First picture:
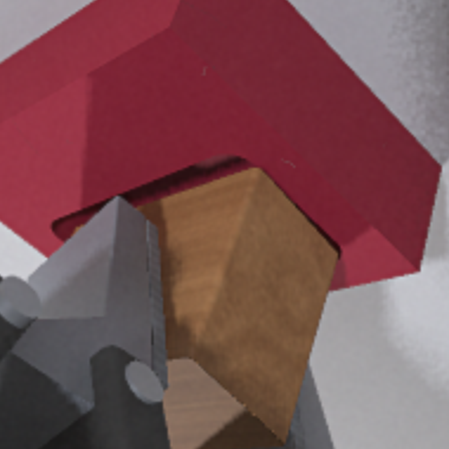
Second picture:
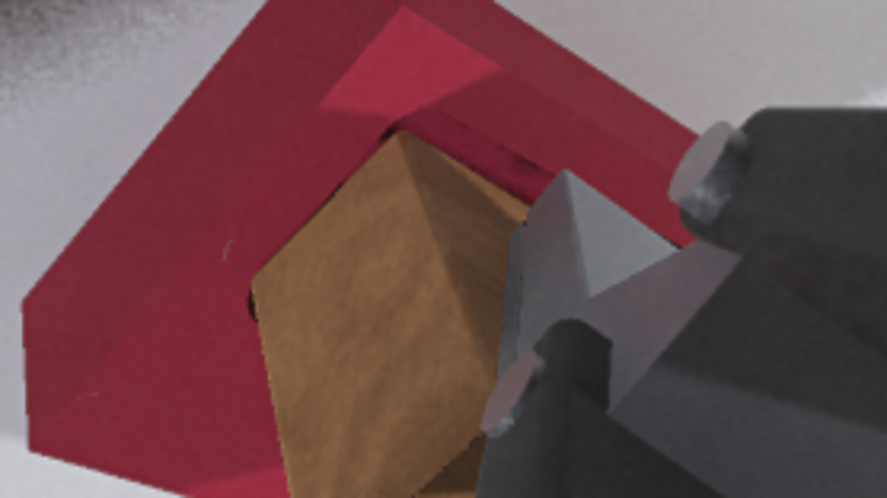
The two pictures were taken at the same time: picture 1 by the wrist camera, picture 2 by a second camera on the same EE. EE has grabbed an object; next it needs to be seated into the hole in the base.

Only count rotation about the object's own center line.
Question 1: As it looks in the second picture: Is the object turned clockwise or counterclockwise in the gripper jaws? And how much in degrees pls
clockwise, 6 degrees
